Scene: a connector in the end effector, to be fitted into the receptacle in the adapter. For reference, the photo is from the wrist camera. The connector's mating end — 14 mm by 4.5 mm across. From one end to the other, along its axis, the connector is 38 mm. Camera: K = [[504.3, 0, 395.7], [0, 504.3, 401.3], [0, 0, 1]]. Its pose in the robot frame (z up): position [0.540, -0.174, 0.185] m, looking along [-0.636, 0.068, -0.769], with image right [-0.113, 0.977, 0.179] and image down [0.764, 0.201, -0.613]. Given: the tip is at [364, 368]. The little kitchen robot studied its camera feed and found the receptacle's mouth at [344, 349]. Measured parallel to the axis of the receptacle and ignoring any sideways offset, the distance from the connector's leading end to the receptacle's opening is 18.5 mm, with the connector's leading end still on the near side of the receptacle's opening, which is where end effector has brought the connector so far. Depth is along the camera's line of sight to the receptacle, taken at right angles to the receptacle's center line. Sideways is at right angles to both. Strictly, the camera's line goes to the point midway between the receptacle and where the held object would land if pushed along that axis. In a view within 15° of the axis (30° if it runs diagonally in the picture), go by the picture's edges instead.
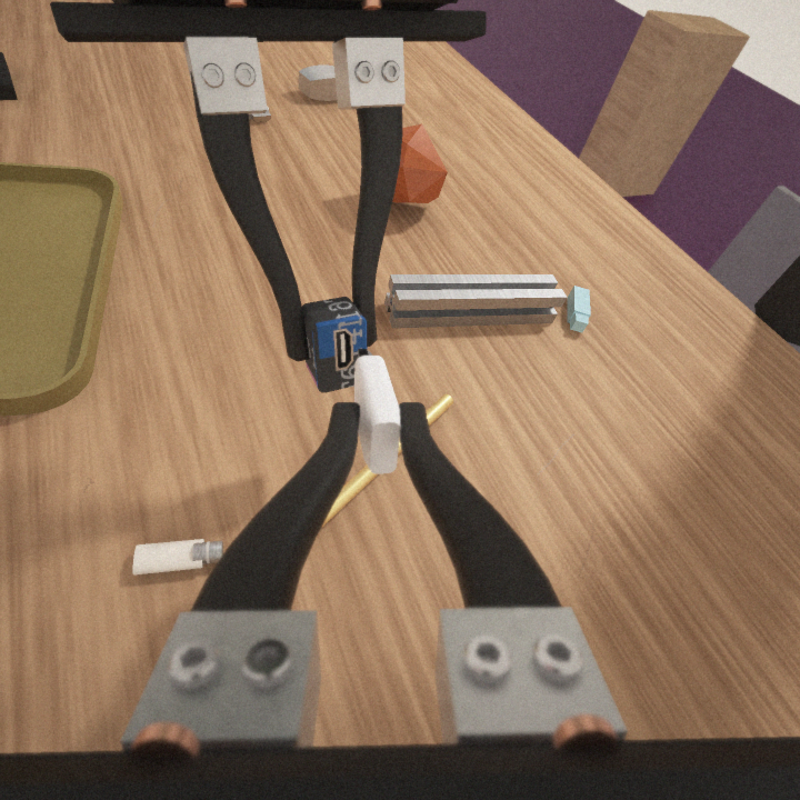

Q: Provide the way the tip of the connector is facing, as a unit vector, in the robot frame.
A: [-0.93, -0.24, -0.29]
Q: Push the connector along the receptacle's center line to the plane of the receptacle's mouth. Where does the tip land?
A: [344, 338]
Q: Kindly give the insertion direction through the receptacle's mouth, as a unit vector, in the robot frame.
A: [-0.85, -0.46, -0.26]
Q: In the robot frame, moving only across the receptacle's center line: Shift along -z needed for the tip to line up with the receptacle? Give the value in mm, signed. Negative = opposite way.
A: 4
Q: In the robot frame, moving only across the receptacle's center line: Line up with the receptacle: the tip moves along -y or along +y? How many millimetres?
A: 0 mm
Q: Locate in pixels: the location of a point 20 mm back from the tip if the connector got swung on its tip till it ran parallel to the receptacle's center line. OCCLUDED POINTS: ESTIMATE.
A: [389, 406]
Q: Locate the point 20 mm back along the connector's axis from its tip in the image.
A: [373, 406]
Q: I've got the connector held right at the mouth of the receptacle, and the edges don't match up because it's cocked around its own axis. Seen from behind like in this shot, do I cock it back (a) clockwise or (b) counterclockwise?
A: b
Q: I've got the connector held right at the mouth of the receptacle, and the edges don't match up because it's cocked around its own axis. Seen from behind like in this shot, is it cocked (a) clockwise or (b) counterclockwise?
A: a
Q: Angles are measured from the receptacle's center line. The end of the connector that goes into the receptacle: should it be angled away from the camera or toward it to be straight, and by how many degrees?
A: Toward the camera, 9°
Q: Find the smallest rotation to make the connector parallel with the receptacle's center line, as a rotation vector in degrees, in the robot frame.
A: [-4, 0, 13]
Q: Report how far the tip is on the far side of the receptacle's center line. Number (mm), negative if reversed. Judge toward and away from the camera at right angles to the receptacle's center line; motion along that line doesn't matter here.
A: -4
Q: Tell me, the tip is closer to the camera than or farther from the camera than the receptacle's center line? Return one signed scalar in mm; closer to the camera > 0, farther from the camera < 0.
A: 4
